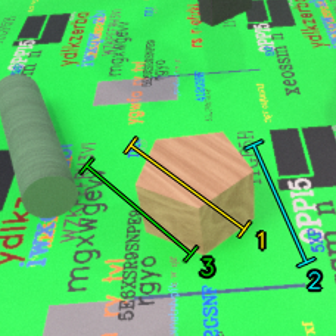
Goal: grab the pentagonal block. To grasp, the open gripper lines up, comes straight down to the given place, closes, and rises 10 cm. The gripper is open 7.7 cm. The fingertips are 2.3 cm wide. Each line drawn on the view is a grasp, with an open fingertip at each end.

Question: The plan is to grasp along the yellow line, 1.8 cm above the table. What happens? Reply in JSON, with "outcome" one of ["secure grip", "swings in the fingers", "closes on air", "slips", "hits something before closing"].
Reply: {"outcome": "secure grip"}
